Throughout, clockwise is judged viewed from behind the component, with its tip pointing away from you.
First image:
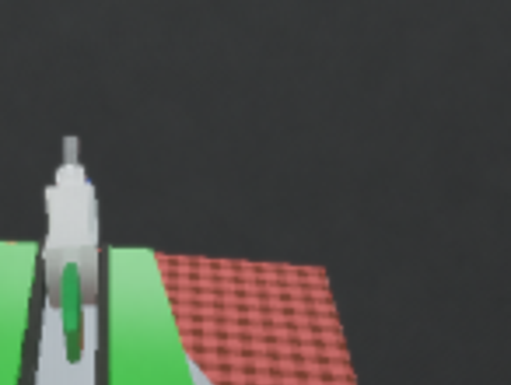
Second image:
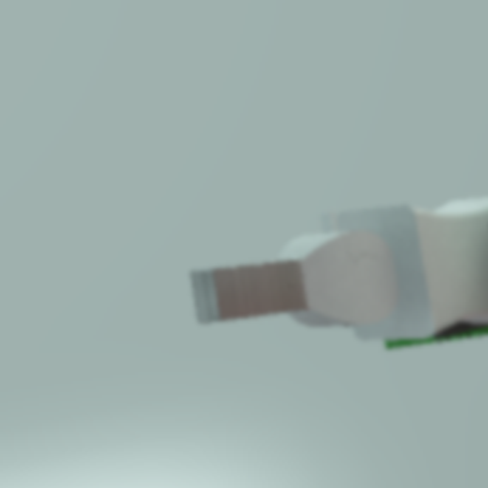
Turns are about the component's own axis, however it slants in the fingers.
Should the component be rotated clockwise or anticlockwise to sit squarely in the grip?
Clockwise
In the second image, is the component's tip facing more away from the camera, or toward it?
Toward
